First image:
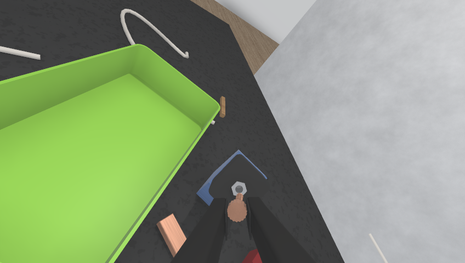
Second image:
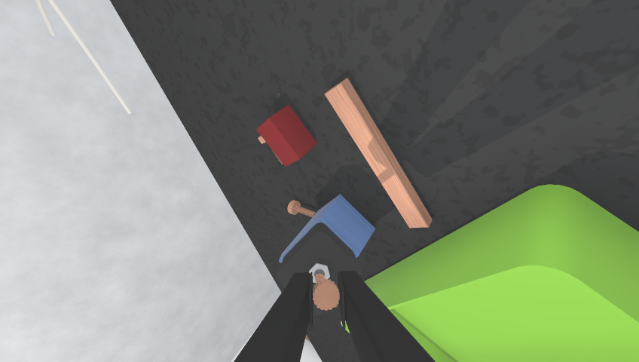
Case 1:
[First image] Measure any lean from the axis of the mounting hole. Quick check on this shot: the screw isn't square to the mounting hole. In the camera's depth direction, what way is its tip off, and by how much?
Toward the camera, 3°
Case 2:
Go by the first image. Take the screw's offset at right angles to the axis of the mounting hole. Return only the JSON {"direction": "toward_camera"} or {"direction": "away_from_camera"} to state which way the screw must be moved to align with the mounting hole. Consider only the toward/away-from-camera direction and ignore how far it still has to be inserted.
{"direction": "toward_camera"}
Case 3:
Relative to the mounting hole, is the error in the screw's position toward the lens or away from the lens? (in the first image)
Away from the lens
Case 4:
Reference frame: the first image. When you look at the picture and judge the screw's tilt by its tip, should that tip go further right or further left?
The tip should go further left.
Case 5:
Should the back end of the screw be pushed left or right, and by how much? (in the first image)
Right, 7°
